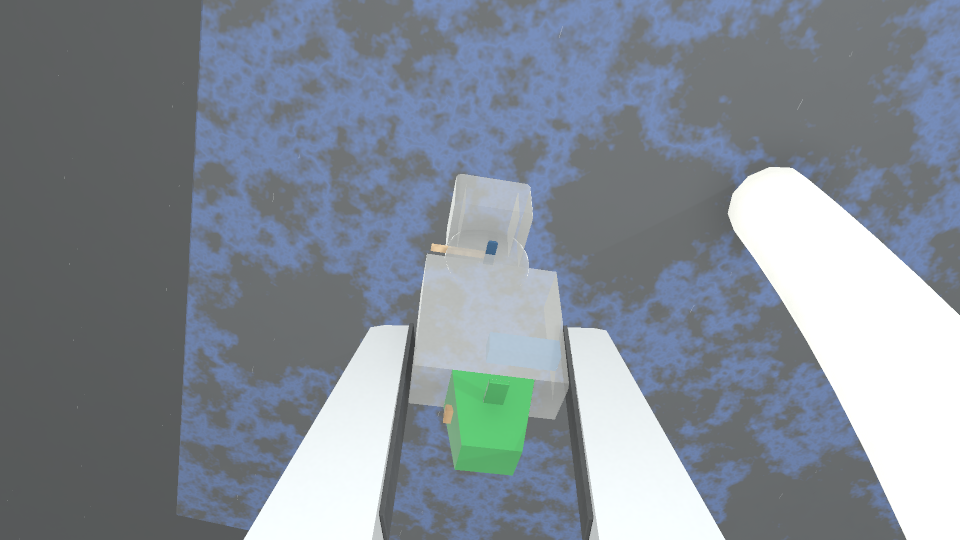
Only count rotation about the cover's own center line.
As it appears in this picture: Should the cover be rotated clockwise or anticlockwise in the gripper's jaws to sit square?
Anticlockwise
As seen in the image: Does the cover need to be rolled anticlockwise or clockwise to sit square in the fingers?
Anticlockwise
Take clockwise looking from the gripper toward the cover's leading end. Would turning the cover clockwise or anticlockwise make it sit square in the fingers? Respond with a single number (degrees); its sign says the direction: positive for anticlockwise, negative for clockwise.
10
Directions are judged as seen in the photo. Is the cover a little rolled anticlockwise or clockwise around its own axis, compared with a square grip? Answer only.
Clockwise
